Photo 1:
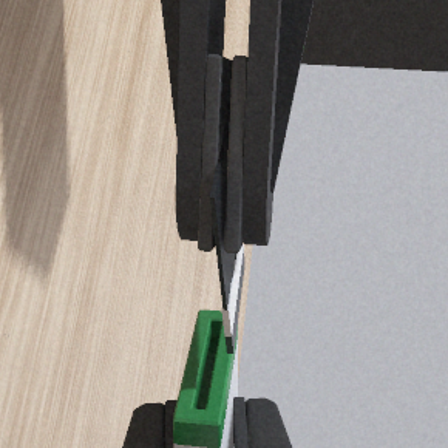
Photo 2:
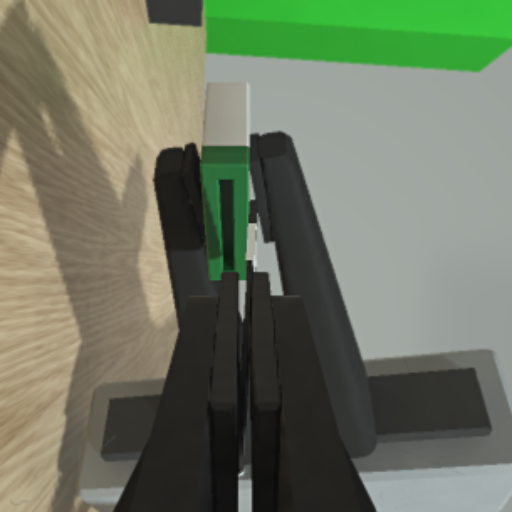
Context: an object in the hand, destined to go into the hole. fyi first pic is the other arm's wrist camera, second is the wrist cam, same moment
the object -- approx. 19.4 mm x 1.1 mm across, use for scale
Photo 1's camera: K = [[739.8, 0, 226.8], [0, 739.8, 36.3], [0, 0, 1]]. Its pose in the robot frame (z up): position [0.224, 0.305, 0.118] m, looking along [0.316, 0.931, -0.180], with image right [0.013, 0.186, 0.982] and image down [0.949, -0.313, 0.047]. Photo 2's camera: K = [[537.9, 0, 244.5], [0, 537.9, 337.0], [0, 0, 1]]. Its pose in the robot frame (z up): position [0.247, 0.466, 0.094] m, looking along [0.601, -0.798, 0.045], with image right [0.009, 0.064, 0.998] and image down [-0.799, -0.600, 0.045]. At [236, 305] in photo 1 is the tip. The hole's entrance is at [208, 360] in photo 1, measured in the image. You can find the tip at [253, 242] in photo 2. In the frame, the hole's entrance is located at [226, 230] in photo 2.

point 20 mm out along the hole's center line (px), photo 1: [206, 260]
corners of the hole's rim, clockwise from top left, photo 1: [210, 318], [222, 319], [205, 408], [192, 407]
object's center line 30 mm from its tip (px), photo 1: [221, 167]
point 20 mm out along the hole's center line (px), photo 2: [224, 324]
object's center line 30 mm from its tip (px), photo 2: [241, 433]
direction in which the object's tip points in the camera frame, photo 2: [0.06, -0.89, 0.45]
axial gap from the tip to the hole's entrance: 7.8 mm
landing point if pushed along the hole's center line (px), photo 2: [252, 208]
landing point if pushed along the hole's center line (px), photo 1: [236, 342]

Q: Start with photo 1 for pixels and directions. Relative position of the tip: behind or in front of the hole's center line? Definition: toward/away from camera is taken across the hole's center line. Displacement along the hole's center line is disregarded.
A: behind

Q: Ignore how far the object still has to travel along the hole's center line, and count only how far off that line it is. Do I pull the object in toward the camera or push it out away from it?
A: Pull it in toward the camera, 4.1 mm.

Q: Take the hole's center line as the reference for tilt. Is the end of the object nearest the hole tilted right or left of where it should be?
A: right

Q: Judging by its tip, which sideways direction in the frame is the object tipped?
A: Right

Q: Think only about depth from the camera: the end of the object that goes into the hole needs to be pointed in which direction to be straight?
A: Toward the camera

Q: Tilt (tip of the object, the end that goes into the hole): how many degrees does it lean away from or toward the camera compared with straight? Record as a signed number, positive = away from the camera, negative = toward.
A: 9°

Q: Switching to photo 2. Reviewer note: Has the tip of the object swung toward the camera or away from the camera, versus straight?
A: The tip has swung 10° toward the camera.

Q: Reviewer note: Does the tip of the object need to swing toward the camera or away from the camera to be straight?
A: The tip needs to swing 10° away from the camera.
